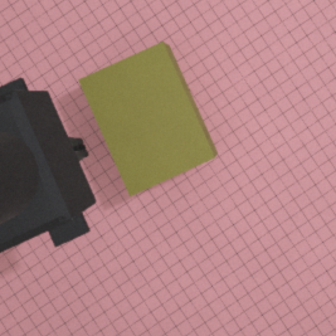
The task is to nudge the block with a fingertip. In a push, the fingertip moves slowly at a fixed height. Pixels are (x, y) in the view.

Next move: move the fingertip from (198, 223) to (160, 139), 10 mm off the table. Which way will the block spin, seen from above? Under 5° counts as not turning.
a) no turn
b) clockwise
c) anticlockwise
a

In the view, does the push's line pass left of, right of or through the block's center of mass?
Through it
